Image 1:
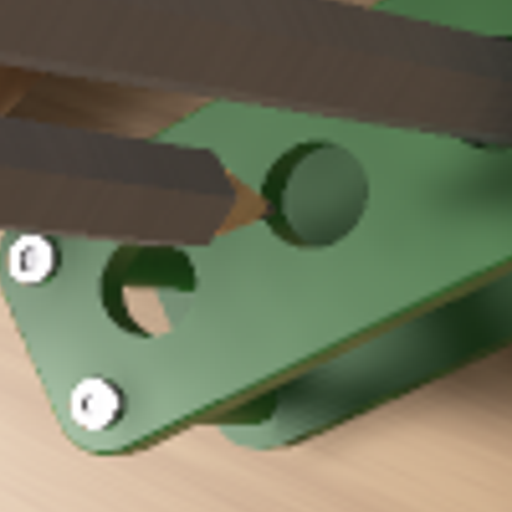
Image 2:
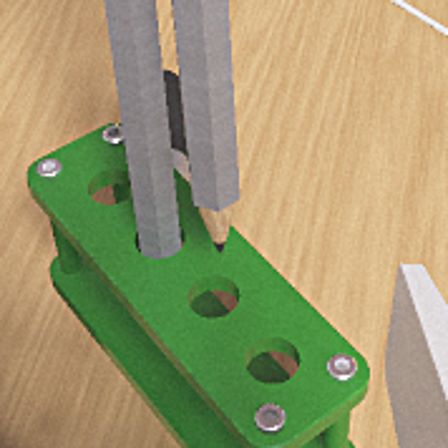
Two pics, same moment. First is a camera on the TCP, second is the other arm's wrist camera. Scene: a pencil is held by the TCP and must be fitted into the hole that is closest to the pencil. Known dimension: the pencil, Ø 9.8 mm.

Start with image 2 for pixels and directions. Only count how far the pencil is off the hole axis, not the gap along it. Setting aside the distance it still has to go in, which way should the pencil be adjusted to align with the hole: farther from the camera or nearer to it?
Nearer

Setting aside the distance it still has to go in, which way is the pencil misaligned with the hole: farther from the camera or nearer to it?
Farther

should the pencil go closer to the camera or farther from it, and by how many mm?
closer to the camera, 1.7 mm

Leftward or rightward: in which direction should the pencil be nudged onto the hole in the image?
Leftward
